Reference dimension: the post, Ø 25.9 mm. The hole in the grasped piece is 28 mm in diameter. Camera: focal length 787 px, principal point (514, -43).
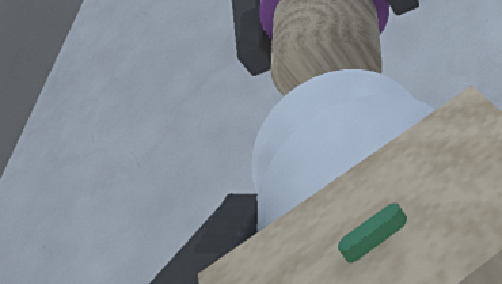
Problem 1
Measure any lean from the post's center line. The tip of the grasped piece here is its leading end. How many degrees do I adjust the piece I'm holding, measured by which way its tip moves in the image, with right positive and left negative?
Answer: 12°

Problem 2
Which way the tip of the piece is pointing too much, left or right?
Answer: It points too much to the left.

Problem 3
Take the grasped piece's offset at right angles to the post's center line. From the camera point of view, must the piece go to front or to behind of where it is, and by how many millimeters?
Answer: To behind, 2.4 mm

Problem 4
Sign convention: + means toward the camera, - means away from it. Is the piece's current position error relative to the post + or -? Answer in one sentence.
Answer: The error is +.

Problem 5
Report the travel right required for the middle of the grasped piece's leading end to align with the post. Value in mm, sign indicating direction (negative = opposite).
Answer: -2.7

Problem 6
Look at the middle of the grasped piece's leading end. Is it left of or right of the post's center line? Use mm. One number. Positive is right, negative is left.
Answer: 2.7

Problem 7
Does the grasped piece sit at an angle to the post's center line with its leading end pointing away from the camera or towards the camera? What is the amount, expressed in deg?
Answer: away, 24°

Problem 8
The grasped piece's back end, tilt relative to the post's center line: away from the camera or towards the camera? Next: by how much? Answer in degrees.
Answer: towards, 24°
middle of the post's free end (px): (327, 76)
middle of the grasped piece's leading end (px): (342, 152)
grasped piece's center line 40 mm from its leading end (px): (399, 252)
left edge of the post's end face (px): (279, 79)
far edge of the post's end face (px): (328, 108)
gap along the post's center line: 25.6 mm
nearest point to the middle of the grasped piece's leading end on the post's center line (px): (329, 161)
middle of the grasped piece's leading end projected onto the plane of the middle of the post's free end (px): (339, 68)
